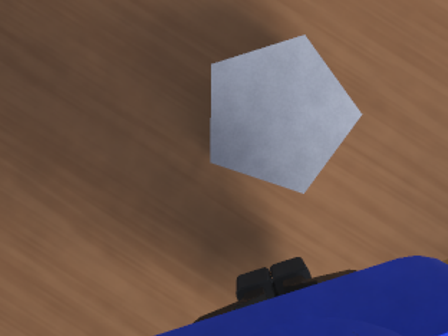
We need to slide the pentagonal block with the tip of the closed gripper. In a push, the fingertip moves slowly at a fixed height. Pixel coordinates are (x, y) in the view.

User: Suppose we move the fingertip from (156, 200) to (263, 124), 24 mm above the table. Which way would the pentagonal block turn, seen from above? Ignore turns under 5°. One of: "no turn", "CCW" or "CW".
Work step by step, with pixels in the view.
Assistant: In the view, it goes mostly right.
The center of mass is at (275, 117).
The push's line passes through the center of mass.
Pushing right, through the center of mass, slides it with almost no turn.
Answer: no turn
